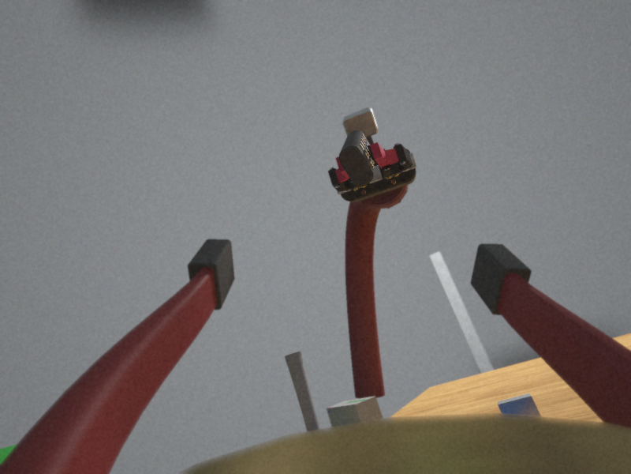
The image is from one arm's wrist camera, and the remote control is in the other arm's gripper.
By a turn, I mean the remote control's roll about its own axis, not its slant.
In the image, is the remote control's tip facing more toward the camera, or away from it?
toward
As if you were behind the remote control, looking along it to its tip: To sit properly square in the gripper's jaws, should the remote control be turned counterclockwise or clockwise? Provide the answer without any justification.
counterclockwise
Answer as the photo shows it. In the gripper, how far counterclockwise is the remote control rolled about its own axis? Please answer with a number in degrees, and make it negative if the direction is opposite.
11
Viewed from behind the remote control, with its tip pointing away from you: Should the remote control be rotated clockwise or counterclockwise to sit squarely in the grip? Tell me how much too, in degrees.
11 degrees counterclockwise
